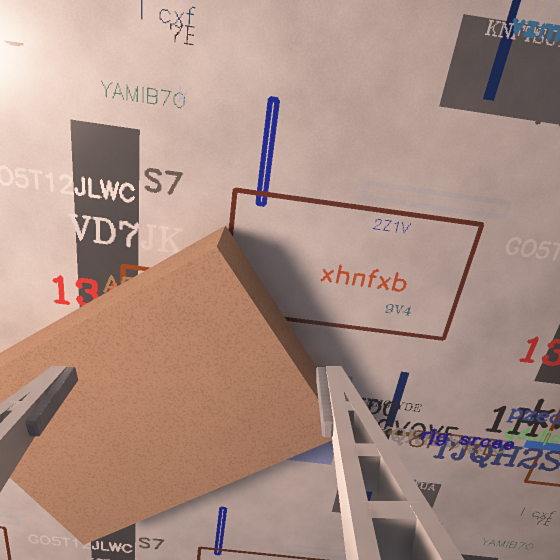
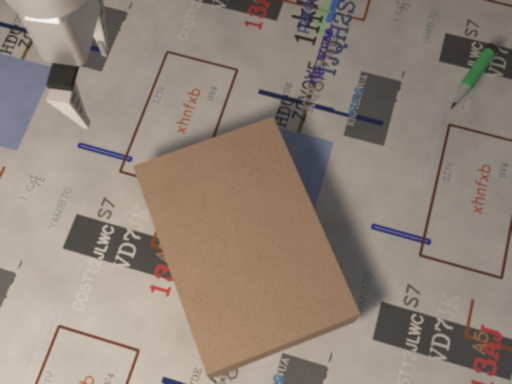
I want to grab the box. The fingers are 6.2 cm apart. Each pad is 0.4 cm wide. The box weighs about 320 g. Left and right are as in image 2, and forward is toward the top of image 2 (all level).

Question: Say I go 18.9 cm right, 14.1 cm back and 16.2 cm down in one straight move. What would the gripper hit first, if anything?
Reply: The box
